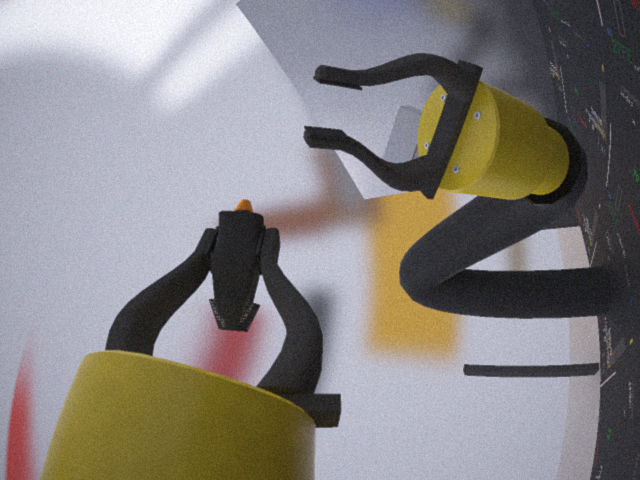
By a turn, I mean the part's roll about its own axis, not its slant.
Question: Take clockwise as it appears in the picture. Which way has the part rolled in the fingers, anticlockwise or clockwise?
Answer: clockwise
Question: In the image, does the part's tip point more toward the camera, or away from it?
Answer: away
